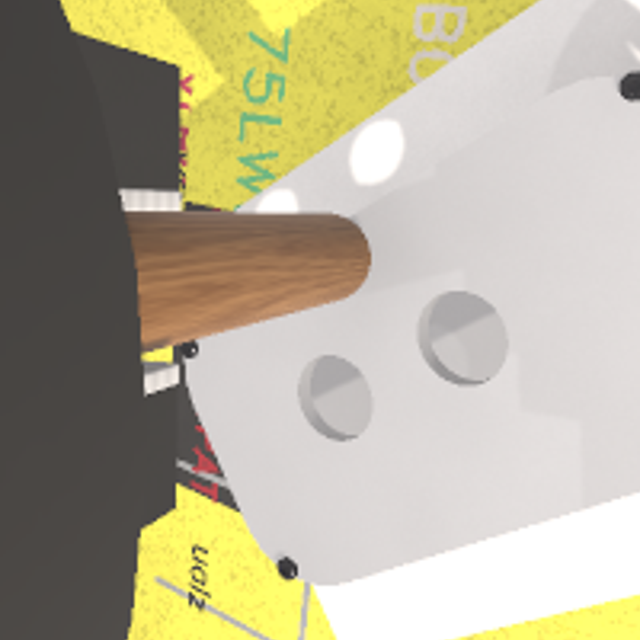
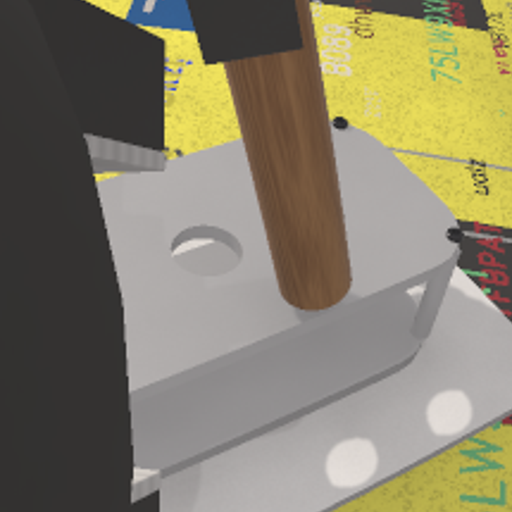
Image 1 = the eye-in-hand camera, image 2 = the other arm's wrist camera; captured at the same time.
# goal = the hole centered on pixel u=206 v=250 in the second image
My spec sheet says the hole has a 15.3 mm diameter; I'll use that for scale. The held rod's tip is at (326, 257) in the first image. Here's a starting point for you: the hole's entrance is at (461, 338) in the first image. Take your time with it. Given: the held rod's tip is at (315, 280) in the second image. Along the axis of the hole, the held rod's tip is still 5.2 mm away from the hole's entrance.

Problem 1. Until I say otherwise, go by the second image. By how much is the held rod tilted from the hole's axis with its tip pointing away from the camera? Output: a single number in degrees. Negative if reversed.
9

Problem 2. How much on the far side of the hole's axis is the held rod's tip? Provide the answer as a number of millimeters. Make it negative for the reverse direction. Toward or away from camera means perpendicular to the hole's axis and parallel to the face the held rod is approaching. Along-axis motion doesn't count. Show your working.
The second image: tip at (315, 280), hole at (206, 250)
The first image: tip at (326, 257), hole at (461, 338)
Let g be the gap along the axis, d the offset away from the second image's camera, and s the offset to the right in the second image
s ≈ 23.0 mm
In the second image it looks -3.6 mm out along the axis: 0.71 g + 0.7 d - 0.06 s = -3.6
In the first image it looks -20.5 mm across the axis (down is positive): 0.8 d - 0.6 s = -20.5
Solving: g = 5.1 mm, d = -8.4 mm
Final answer: -8.4

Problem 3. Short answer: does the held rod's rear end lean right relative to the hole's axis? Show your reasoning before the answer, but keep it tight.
Tip at (315, 280)
50 mm back along its center line: (278, 93)
If it were straight, that would be at (360, 70)
The difference has a component of 79.2 px left
At about 6.15 px/mm, that's 79.2 / 6.15 = 12.9 mm
Its rear end leans asin(12.9 / 50) = 15° that way, so its tip points right
Final answer: No
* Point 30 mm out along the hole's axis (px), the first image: (362, 378)
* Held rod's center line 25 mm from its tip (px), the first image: (277, 263)
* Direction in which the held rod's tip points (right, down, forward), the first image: [0.44, -0.01, 0.90]
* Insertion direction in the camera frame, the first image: [0.67, -0.10, 0.73]
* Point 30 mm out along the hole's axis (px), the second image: (218, 137)
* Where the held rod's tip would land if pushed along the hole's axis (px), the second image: (310, 297)
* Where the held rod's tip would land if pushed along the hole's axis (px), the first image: (343, 253)

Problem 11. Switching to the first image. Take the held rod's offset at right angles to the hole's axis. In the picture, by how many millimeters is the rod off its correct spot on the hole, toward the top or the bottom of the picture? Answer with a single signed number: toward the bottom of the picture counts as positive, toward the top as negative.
-18.8 mm

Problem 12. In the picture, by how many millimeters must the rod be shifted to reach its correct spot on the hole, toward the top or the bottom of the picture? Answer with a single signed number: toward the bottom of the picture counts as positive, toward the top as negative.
+18.8 mm
